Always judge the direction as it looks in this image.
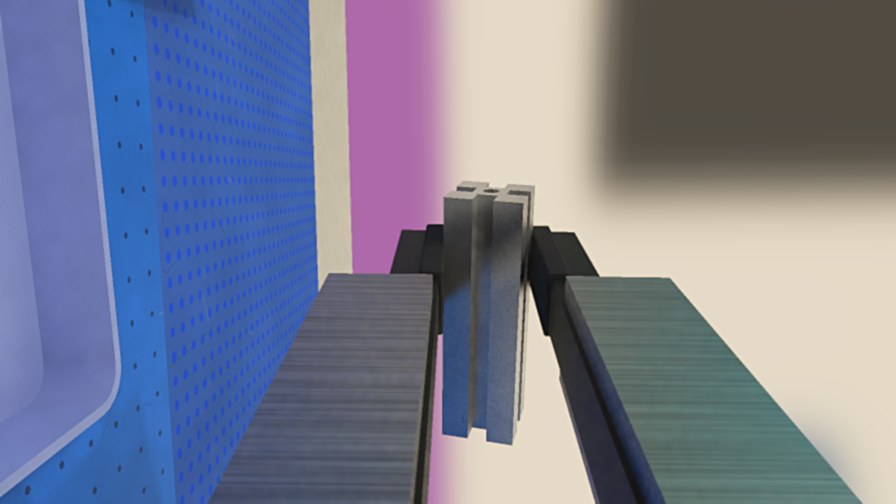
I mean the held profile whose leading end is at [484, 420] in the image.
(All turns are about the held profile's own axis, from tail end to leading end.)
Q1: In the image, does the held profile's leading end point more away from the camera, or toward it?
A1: away
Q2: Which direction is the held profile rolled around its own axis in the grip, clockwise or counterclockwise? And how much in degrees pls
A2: clockwise, 14 deg
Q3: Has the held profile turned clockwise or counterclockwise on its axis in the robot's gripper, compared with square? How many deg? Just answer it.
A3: clockwise, 14 deg
